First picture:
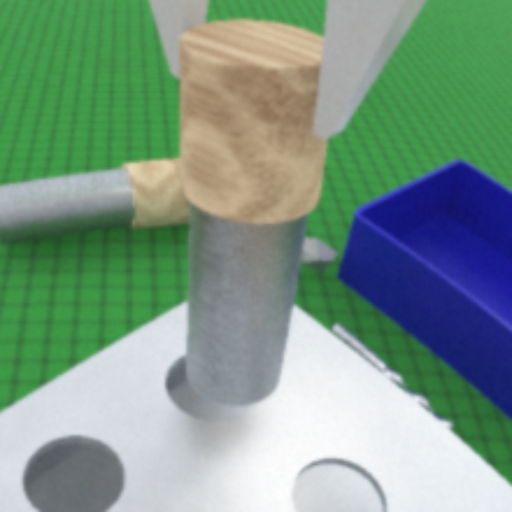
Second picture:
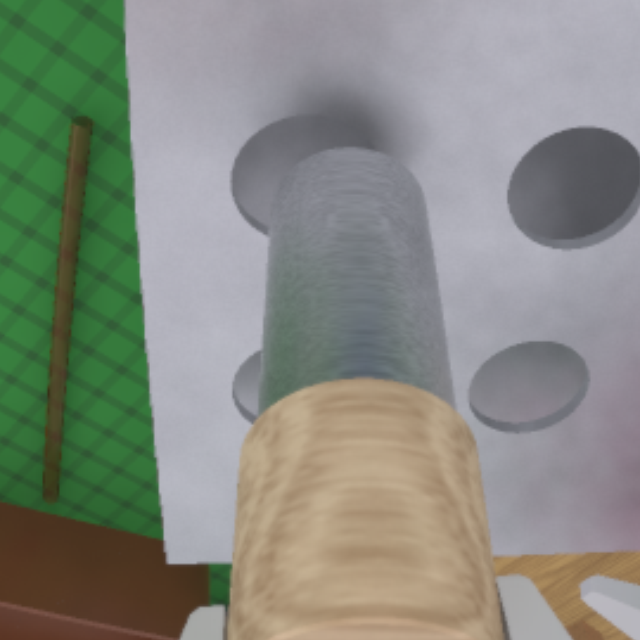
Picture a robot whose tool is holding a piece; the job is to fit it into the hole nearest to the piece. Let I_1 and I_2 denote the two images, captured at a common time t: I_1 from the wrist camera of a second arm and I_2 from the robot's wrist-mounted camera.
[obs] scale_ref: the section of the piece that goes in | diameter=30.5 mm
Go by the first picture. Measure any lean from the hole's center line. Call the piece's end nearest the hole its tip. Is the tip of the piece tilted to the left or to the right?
The tip is tilted to the right.

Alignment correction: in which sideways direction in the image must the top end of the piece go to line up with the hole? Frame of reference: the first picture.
Right

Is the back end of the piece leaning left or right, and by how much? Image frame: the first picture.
Left, 3°

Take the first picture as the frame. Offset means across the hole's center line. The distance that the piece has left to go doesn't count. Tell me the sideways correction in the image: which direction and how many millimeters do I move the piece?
Left, 6.3 mm

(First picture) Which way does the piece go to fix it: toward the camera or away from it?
Away from the camera, 4.1 mm.

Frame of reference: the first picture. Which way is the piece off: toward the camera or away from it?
Toward the camera, 4.1 mm.

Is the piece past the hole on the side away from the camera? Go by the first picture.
No

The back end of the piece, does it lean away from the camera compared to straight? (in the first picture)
Yes
